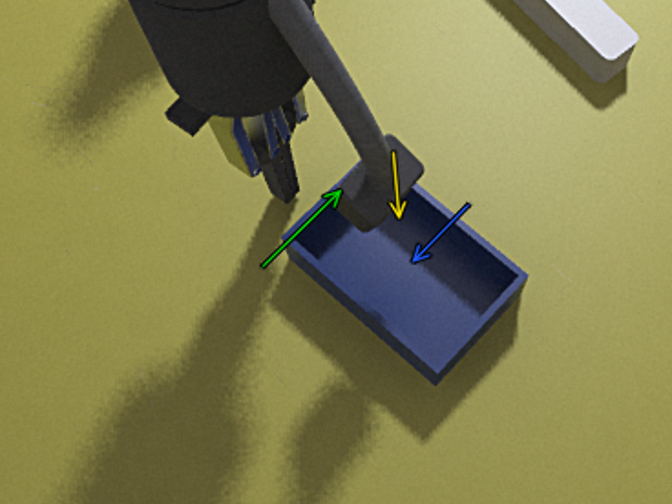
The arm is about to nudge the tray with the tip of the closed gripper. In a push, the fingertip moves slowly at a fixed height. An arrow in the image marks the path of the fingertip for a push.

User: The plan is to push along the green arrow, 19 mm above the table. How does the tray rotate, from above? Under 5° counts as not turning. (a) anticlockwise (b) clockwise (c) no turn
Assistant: b
